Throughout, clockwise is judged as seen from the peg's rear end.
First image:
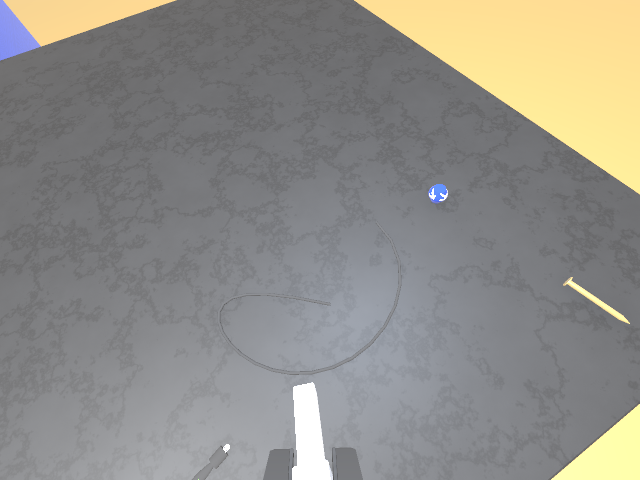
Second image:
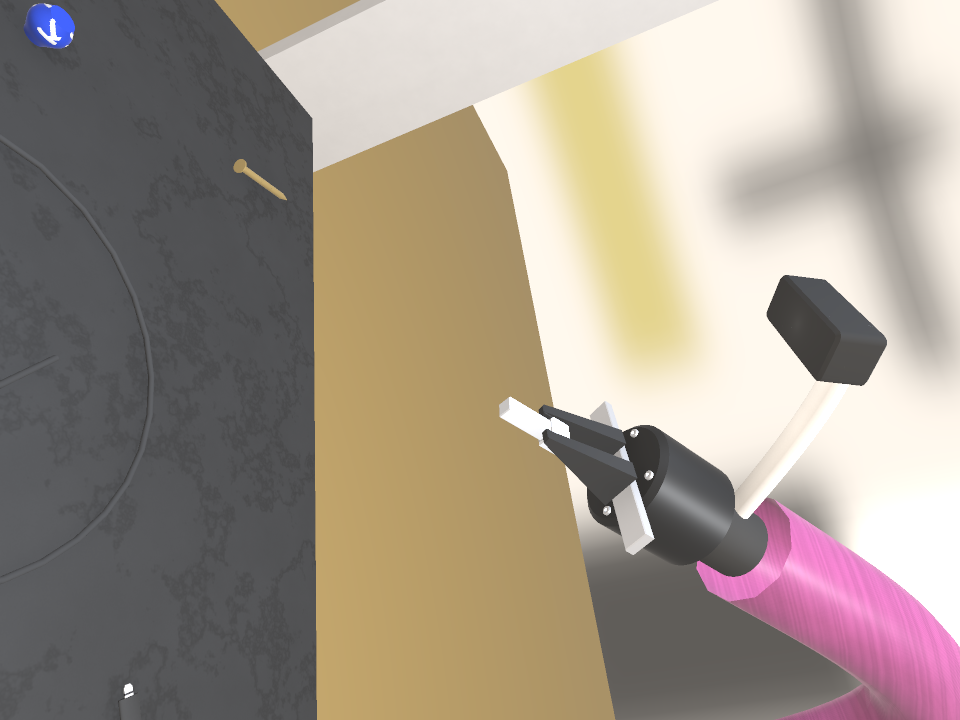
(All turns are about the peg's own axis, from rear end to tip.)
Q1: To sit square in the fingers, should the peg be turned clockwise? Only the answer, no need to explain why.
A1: yes
